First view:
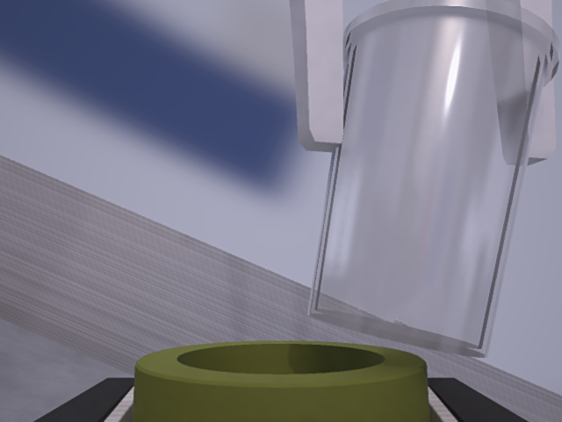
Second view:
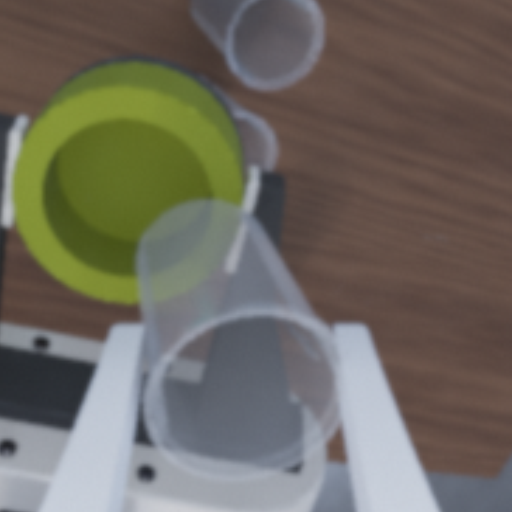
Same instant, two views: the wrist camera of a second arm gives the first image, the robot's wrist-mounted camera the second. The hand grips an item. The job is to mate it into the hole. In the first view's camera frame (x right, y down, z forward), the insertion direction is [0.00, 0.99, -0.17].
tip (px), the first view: (393, 333)
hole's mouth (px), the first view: (281, 355)
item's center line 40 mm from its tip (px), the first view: (434, 99)
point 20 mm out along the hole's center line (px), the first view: (281, 241)
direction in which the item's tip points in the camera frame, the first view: [-0.21, 0.97, -0.13]
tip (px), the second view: (203, 259)
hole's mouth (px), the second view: (127, 201)
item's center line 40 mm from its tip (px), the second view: (241, 371)
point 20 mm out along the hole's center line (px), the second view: (116, 240)
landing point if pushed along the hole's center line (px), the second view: (203, 250)
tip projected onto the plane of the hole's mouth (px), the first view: (394, 362)
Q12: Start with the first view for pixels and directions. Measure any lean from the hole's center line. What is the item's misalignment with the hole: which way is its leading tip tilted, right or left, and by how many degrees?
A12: Left, 12 degrees
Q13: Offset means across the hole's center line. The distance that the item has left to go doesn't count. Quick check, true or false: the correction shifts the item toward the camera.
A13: False
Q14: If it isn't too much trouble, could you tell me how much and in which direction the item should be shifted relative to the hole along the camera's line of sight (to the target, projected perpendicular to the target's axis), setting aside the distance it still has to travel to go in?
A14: 6 mm away from the camera
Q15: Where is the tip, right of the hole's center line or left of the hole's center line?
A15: right
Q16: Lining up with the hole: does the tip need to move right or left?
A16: left
